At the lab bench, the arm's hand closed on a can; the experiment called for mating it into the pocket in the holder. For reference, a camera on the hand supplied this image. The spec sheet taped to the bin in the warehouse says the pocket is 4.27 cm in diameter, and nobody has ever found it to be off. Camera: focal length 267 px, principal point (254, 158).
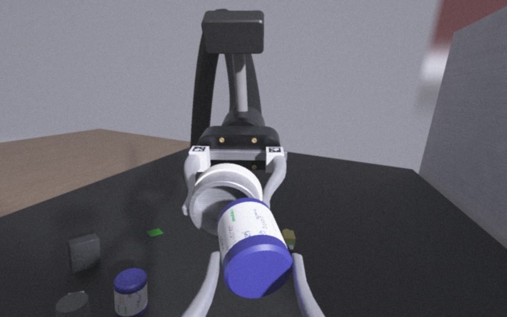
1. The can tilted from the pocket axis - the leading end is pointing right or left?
Left
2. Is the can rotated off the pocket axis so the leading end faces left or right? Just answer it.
Left
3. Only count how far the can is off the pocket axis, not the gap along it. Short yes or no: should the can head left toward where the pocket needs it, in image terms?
Yes
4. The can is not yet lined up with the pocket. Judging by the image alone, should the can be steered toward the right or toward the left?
Toward the left
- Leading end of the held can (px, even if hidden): (244, 219)
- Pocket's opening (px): (224, 212)
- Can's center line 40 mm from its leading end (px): (257, 264)
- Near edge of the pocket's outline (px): (228, 186)
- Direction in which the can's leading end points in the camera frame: [-0.20, -0.40, 0.89]
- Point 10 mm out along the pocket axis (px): (222, 221)
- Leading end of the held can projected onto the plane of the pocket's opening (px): (244, 215)
